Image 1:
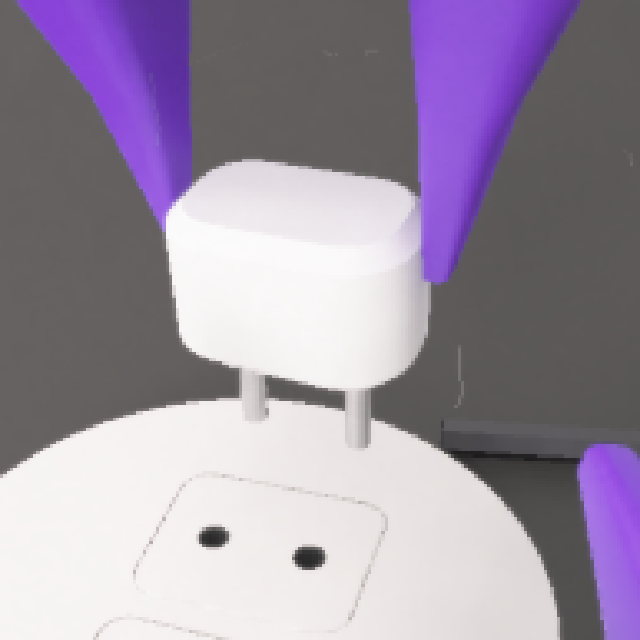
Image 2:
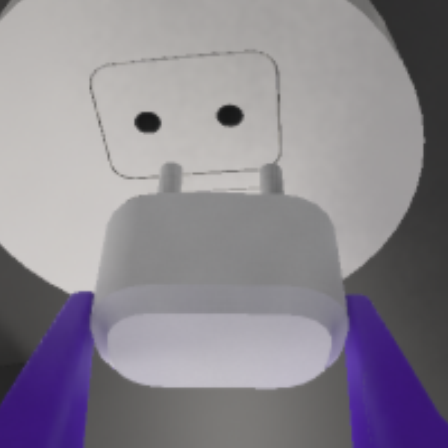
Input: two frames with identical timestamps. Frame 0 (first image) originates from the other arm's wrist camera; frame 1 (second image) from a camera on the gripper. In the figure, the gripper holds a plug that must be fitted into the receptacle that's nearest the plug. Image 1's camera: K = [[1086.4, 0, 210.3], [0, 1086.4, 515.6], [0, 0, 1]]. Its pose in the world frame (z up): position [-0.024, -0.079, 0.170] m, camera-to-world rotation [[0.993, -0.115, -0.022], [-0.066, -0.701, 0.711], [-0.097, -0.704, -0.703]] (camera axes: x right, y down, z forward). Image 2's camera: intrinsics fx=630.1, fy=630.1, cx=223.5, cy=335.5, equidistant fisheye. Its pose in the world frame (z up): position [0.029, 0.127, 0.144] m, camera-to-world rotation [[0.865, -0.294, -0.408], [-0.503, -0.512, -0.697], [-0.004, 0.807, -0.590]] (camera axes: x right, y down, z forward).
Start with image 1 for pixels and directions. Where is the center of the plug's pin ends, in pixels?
[306, 429]
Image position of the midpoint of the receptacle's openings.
[260, 547]
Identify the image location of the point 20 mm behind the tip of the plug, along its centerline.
[301, 333]
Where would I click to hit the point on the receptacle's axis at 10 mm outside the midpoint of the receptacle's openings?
[257, 509]
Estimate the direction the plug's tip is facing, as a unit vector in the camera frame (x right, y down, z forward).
[0.10, 0.70, 0.70]
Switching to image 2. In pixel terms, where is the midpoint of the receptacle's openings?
[188, 119]
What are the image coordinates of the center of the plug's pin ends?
[221, 169]
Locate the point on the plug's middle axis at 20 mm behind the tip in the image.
[220, 242]
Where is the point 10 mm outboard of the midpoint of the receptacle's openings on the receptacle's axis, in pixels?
[186, 144]
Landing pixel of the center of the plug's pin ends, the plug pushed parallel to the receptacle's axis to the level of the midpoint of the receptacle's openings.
[222, 97]
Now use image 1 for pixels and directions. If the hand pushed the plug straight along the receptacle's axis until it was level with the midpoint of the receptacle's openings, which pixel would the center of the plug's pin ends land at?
[311, 536]
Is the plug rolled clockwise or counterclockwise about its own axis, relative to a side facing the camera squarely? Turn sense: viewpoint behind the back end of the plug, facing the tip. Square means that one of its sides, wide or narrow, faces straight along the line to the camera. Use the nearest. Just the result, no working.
clockwise
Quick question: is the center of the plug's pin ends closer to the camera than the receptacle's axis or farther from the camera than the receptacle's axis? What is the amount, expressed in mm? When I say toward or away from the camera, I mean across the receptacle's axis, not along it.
1.9 mm farther
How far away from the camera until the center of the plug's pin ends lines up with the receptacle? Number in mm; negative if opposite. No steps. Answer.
-1.9
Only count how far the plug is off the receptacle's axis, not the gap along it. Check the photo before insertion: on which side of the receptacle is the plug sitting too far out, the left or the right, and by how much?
The right, 9.5 mm
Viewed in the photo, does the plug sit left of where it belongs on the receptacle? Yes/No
No
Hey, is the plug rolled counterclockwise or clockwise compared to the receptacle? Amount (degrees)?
6° clockwise
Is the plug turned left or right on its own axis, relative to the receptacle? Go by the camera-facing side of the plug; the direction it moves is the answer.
left
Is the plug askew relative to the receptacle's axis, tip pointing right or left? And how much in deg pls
0°
